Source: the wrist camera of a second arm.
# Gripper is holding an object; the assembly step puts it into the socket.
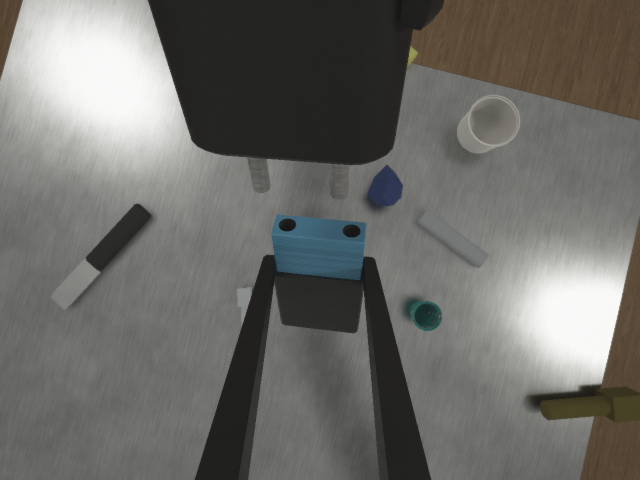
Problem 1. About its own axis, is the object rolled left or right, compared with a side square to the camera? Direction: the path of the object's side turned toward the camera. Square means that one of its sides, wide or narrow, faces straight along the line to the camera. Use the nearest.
left
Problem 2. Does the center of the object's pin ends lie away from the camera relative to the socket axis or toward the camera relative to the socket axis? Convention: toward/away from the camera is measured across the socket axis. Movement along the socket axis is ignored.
toward
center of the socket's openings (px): (319, 227)
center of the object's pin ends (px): (300, 191)
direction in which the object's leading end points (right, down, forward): [0.01, 0.65, 0.76]
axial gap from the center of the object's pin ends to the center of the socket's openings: 2.01 cm
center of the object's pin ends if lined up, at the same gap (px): (318, 174)
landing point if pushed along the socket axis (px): (303, 244)
